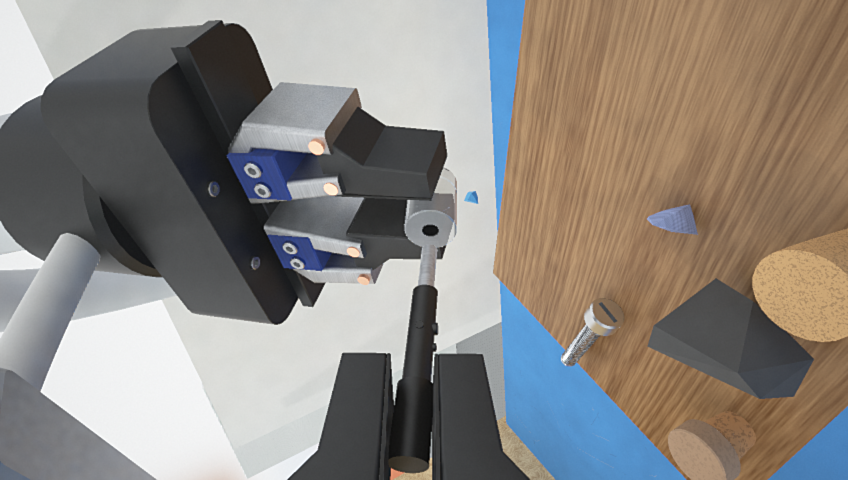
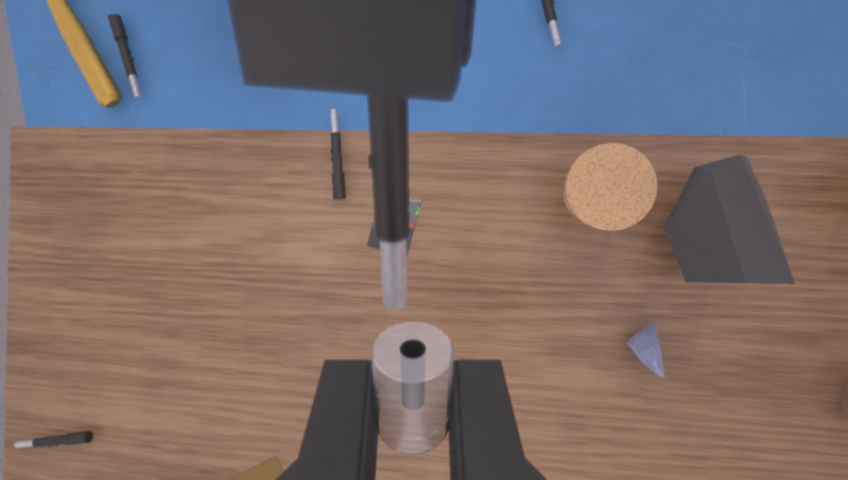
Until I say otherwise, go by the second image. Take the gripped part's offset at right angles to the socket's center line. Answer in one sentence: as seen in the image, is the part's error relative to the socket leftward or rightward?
Its error is leftward.

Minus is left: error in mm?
-3.2 mm

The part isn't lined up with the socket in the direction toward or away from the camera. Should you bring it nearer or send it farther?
Nearer

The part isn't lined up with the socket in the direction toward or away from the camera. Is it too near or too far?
Too far
